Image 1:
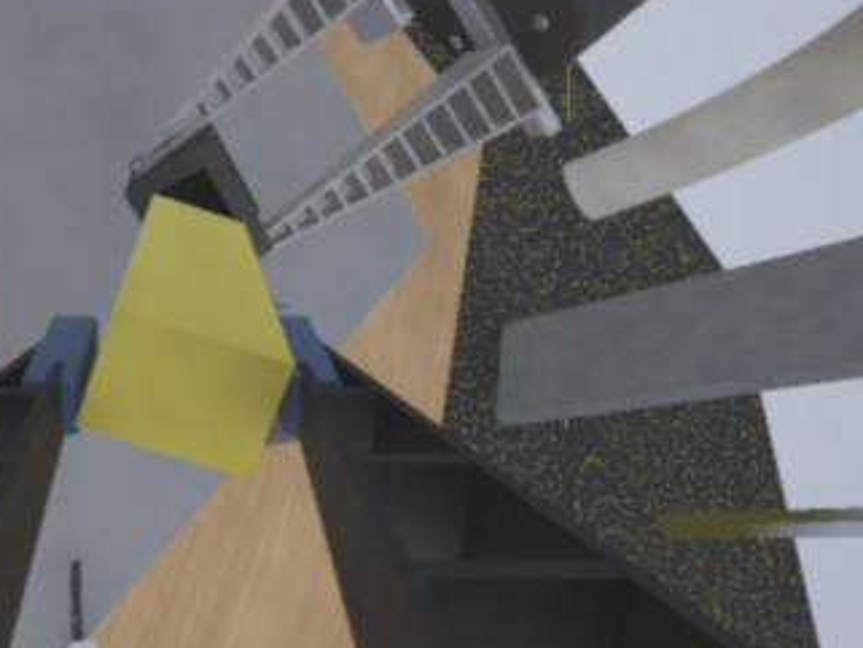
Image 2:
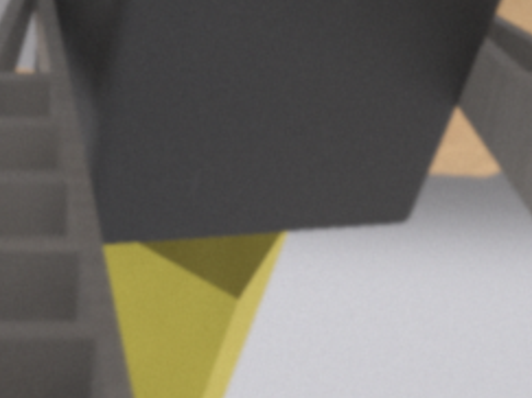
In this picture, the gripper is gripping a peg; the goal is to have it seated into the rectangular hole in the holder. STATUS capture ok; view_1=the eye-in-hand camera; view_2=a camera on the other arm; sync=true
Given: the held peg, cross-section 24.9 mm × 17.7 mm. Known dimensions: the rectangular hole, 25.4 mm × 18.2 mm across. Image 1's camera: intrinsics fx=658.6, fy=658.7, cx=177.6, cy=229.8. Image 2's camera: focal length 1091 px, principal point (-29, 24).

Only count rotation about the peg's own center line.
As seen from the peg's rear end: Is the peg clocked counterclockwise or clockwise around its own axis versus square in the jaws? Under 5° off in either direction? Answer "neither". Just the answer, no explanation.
clockwise
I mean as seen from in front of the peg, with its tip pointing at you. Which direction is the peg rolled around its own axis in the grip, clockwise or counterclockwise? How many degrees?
18.2° counterclockwise
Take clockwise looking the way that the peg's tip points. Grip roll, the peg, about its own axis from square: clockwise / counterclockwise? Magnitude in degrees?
18.2° clockwise
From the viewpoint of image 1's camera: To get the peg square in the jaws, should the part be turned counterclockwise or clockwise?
counterclockwise
